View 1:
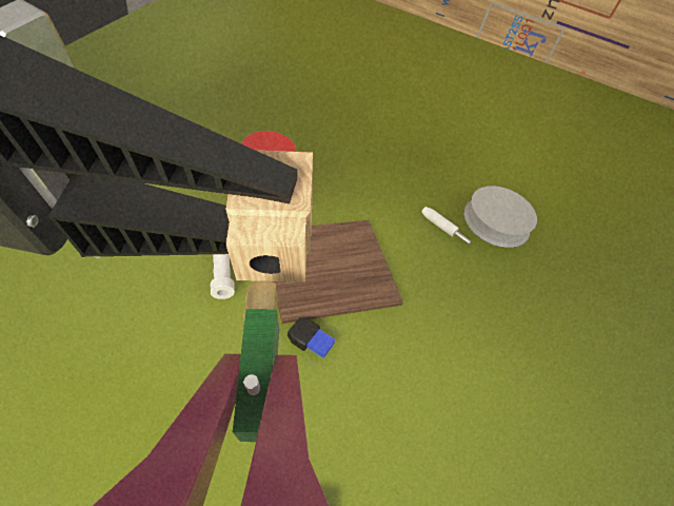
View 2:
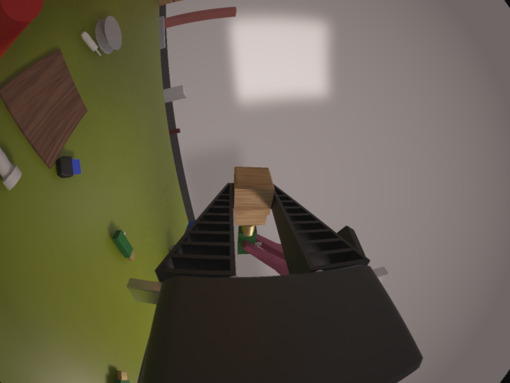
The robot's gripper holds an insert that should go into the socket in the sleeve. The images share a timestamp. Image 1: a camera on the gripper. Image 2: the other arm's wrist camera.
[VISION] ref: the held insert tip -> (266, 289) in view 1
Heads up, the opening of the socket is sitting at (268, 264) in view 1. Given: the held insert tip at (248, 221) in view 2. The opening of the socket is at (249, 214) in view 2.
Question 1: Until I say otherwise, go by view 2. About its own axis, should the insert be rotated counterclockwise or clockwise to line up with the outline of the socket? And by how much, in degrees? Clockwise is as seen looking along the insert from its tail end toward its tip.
0°
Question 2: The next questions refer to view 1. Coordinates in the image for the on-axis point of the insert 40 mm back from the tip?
(255, 406)
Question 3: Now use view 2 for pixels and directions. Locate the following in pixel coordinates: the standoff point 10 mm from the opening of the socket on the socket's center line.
(248, 221)
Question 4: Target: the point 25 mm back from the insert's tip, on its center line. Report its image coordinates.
(246, 237)
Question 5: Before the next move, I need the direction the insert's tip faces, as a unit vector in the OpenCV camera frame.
[0.08, -0.79, -0.61]
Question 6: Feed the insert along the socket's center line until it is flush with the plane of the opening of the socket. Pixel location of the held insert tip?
(249, 214)
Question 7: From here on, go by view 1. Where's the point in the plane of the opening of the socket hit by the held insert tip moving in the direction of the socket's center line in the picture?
(268, 264)
